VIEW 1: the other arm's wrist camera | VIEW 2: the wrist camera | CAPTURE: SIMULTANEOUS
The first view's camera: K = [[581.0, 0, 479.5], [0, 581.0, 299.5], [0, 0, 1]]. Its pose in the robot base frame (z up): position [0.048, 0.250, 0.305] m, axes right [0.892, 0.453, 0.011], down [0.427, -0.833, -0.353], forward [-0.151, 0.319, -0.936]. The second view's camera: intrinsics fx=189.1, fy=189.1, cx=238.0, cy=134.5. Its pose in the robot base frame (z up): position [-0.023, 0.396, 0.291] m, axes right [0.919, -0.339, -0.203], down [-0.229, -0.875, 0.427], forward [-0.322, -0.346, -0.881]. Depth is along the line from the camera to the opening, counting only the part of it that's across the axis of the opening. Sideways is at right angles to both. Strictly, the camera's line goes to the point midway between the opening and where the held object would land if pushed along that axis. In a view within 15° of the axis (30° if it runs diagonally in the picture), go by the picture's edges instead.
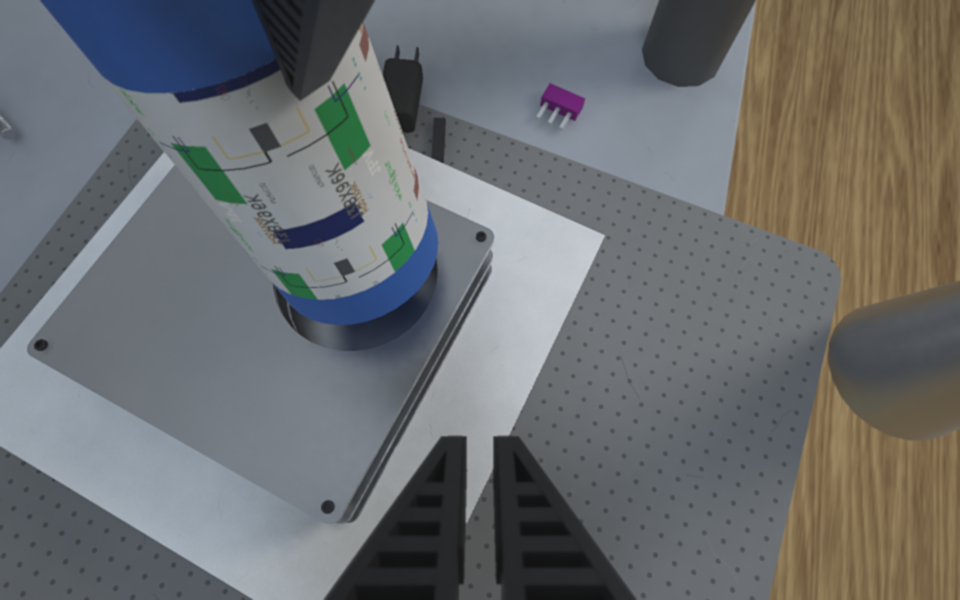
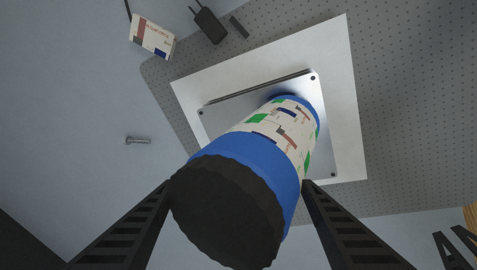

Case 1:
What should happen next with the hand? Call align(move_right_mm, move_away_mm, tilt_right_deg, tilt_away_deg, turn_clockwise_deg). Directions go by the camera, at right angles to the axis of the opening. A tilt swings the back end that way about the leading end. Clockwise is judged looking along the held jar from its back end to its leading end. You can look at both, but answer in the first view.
align(-4.1, 2.4, 4, -15, 0)
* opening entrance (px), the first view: (355, 271)
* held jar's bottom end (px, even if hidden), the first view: (359, 256)
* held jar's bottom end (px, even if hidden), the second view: (287, 124)
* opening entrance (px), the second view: (284, 121)
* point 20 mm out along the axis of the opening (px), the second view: (284, 128)
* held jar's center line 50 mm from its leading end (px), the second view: (273, 143)
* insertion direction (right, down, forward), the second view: [0.20, -0.43, 0.88]
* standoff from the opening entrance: 16 mm
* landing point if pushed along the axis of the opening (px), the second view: (287, 119)
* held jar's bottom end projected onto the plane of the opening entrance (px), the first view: (366, 272)
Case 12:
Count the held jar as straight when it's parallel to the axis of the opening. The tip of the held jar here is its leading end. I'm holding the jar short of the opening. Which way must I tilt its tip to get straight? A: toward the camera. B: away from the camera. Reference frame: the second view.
A
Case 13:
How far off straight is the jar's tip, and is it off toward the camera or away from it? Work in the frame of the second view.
3°, away from the camera
